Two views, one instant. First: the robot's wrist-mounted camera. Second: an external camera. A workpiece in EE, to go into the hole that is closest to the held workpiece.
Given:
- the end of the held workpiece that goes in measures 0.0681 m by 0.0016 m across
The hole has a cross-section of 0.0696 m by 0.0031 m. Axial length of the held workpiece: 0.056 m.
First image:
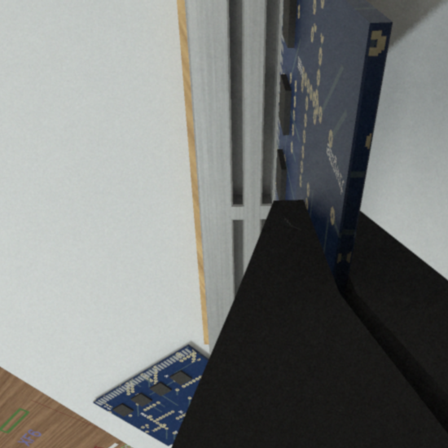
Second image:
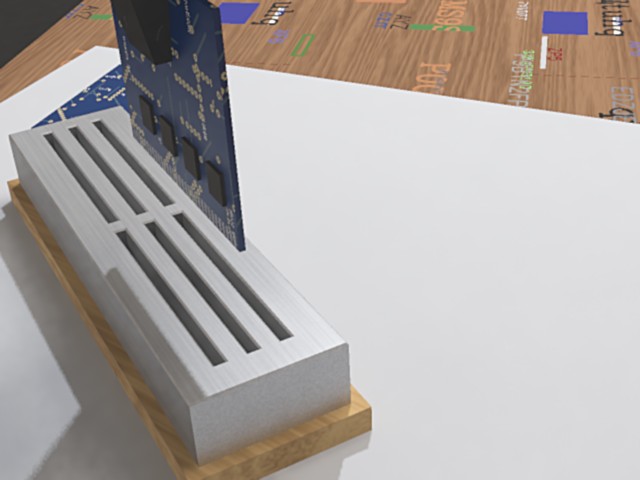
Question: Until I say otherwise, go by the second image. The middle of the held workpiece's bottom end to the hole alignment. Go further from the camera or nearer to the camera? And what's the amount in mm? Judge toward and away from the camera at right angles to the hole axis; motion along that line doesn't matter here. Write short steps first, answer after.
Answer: The second image: leading end at (183, 188), hole at (195, 279)
The first image: leading end at (281, 134), hole at (270, 90)
Let g be the gap along the axis, d the offset away from the second image's camera, and s the offset to the right in the second image
s ≈ 0.2 mm
In the second image it looks 22.6 mm out along the axis: 0.83 g + 0.56 d = 22.6
In the first image it looks 9.1 mm out along the axis: 0.35 g + 0.79 d - 0.5 s = 9.1
Solving: g = 27.6 mm, d = -0.6 mm
So: Further, 0.6 mm

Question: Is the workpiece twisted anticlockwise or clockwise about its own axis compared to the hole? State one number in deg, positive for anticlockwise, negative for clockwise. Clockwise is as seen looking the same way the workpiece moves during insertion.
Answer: 0
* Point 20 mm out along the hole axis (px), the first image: (277, 122)
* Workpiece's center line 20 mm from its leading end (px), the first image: (292, 184)
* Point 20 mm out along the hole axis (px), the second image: (186, 214)
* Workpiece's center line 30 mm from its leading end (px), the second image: (167, 75)
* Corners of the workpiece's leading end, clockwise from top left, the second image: (135, 139), (140, 137), (243, 248), (237, 250)
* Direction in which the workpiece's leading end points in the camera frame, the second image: [0.05, 0.84, 0.54]
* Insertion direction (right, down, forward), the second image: [0.05, 0.84, 0.54]
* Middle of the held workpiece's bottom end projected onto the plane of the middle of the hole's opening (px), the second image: (196, 280)
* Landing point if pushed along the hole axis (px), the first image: (270, 88)
